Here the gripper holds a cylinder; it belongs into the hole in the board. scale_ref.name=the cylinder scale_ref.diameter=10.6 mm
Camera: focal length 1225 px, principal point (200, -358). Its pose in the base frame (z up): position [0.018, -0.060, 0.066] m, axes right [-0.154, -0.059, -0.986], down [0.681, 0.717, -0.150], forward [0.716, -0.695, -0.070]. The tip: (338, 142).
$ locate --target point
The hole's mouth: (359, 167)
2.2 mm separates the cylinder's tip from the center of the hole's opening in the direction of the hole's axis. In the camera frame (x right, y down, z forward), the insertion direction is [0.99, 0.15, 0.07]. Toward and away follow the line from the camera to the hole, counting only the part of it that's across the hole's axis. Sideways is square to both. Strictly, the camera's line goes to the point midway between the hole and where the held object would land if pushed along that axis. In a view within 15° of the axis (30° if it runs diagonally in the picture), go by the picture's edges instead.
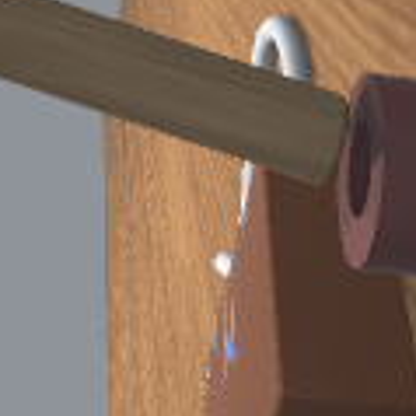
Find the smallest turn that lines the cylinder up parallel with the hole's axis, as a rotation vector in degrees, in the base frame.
[-10, 3, 0]

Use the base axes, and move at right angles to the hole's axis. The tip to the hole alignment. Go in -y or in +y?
+y

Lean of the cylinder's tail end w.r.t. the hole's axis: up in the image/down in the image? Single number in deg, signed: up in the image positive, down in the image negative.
11

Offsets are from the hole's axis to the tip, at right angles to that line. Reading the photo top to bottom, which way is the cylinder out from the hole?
Toward the top

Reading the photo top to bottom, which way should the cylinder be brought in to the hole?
Toward the bottom

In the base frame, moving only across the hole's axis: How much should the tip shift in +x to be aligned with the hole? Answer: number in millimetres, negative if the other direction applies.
-0.9
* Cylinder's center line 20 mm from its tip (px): (179, 89)
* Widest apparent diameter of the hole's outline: 101 px
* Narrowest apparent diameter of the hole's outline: 23 px
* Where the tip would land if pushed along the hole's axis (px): (356, 144)
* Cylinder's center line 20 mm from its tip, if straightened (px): (173, 121)
